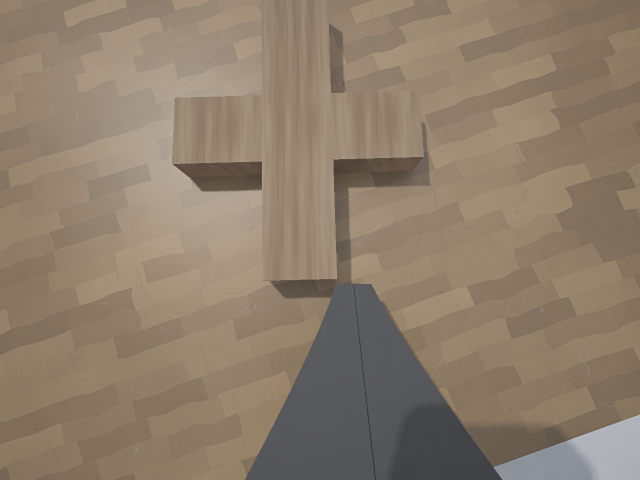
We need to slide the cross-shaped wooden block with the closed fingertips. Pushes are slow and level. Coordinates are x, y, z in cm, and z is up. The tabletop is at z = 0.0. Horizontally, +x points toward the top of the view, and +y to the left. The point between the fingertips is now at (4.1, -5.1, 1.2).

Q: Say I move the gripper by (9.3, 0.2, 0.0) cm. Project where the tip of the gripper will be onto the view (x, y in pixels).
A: (345, 81)

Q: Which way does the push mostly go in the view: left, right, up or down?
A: up

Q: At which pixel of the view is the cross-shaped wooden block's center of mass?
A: (298, 135)

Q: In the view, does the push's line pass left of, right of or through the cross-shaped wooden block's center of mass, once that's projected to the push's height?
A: Right of it

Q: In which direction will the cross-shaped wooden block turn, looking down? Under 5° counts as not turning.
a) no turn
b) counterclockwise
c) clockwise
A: b
